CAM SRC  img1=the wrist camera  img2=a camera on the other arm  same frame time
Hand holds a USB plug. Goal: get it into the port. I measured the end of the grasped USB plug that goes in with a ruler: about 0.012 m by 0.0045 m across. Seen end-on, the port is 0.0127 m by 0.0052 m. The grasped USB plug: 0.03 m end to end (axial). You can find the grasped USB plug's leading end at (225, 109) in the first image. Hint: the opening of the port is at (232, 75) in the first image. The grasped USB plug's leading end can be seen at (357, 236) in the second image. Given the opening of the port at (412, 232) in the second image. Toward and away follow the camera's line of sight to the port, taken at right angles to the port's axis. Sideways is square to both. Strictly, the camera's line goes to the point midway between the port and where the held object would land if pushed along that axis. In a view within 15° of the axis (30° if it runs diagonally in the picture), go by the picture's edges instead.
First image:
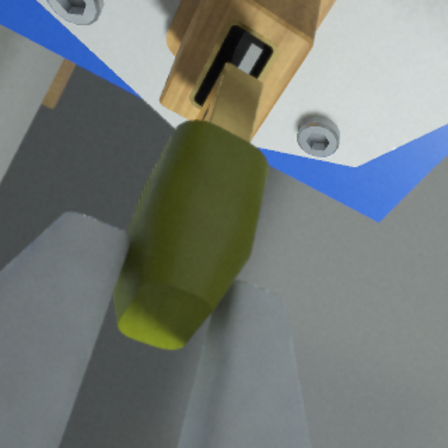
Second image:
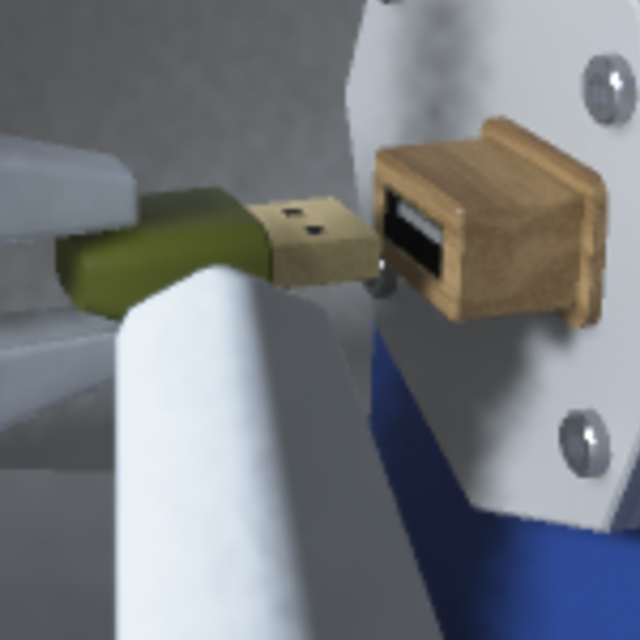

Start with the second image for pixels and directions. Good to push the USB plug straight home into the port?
Yes. It's lined up and straight, so slide it straight in.
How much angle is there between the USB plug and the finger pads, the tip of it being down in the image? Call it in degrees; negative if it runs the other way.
0
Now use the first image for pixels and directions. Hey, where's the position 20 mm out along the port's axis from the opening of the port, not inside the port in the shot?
(197, 192)
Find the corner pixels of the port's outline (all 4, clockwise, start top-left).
(233, 22), (275, 49), (231, 122), (192, 100)
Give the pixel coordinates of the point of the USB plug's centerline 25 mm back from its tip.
(175, 277)
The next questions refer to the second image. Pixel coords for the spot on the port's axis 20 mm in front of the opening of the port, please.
(223, 253)
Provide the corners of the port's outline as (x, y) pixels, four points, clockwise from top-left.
(386, 187), (442, 229), (440, 280), (384, 235)
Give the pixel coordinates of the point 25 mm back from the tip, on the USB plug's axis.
(117, 263)
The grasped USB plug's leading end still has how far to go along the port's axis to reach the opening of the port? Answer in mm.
6.0 mm
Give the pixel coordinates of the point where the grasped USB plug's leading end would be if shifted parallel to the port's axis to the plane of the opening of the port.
(413, 230)
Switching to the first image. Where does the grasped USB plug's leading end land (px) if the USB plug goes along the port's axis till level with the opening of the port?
(234, 77)
